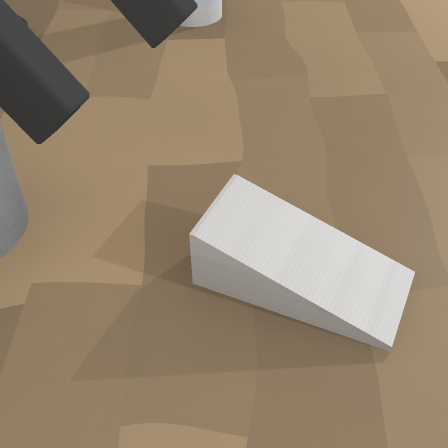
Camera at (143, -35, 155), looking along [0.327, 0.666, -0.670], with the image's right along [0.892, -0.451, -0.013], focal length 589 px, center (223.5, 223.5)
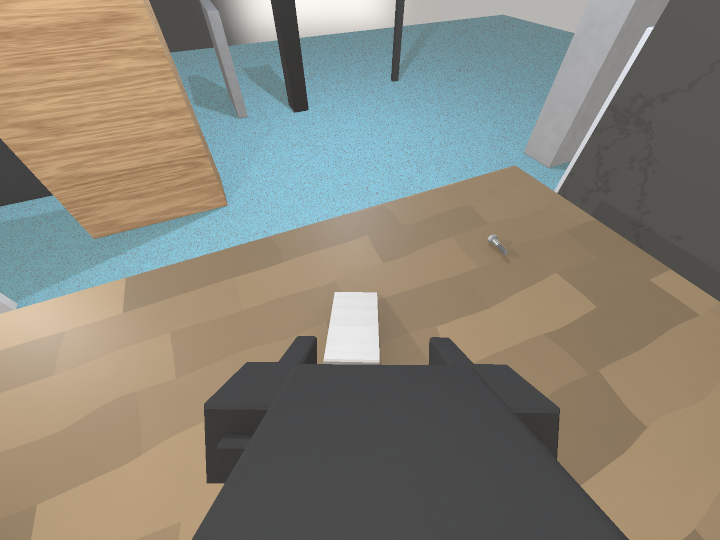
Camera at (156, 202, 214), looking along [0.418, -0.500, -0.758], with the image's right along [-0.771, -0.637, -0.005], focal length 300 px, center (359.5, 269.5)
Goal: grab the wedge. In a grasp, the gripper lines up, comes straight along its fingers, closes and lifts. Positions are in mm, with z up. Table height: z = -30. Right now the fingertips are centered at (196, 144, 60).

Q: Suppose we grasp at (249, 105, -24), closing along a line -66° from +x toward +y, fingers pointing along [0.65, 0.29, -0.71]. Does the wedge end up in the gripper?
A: No.

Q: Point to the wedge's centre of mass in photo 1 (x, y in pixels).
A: (279, 255)
